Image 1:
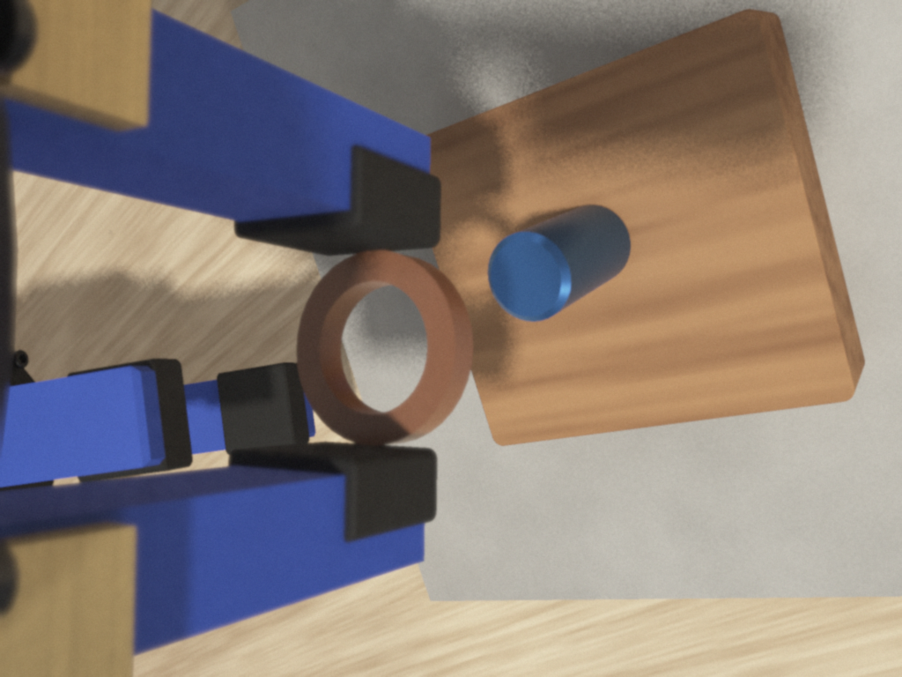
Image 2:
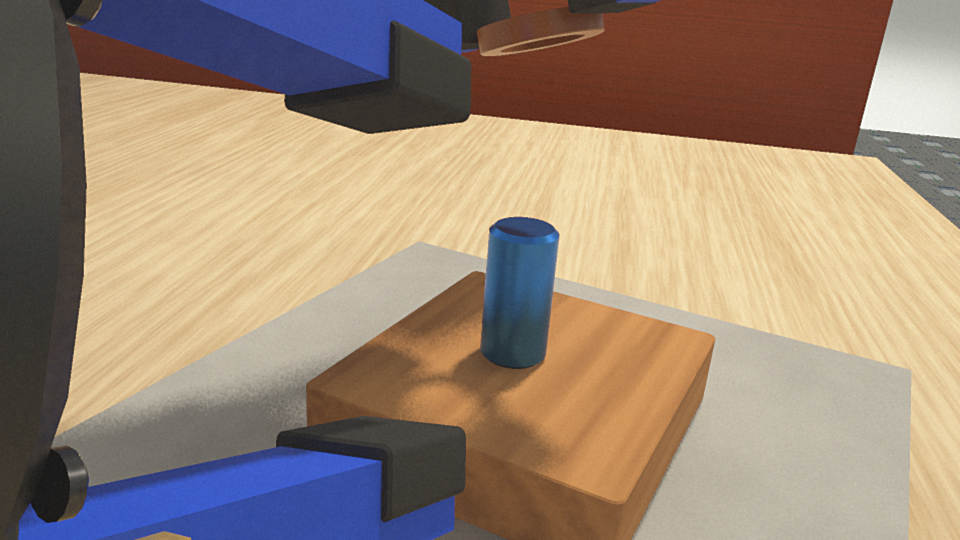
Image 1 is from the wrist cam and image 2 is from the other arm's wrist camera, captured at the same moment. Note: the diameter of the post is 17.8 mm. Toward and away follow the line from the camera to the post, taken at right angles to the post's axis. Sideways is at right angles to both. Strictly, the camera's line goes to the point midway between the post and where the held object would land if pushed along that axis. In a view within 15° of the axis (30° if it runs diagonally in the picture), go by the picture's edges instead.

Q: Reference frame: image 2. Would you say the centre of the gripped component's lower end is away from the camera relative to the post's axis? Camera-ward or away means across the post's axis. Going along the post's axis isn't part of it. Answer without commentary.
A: No
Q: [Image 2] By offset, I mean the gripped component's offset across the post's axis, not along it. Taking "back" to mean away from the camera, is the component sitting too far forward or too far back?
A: too far forward
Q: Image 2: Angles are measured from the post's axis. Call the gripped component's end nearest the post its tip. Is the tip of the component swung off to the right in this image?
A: Yes.
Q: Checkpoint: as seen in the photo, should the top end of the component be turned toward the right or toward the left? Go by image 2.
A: right
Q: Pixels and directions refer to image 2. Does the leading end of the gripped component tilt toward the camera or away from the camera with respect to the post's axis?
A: Toward
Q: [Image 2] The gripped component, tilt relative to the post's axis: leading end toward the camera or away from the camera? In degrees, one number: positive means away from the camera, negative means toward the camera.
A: -11
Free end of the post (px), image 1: (525, 278)
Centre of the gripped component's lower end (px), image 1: (391, 348)
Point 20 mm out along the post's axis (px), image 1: (475, 304)
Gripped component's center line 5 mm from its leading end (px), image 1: (372, 347)
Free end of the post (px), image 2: (524, 226)
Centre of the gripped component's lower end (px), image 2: (542, 43)
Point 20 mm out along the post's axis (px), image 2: (532, 148)
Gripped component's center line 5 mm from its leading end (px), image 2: (538, 20)
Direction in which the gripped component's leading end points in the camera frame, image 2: [0.18, 0.97, 0.18]
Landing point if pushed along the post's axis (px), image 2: (524, 228)
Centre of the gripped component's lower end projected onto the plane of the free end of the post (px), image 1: (521, 282)
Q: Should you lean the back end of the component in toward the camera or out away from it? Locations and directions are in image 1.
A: away
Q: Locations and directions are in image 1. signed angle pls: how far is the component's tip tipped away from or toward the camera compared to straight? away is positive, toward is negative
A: +8°
